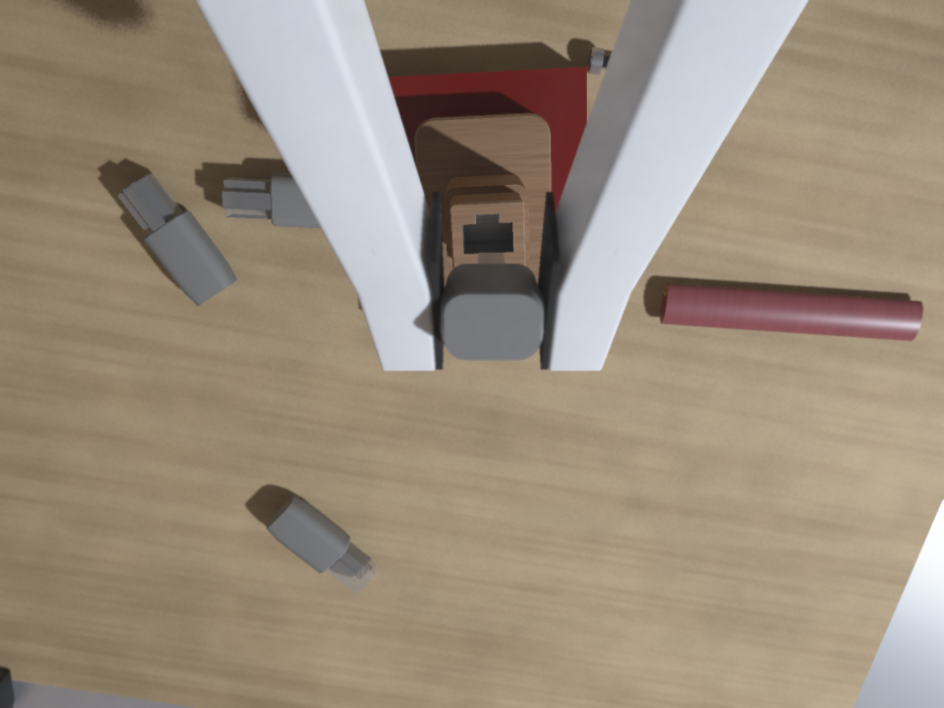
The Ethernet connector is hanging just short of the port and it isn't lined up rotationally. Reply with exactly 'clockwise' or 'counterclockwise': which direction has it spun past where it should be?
clockwise
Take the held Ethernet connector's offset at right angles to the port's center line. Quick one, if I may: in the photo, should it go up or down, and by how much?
Up, 2 mm
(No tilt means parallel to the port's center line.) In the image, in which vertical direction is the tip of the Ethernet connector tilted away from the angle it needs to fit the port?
Down
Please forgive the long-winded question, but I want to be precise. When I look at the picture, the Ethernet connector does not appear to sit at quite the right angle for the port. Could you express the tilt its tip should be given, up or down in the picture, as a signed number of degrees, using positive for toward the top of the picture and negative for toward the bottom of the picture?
+3°
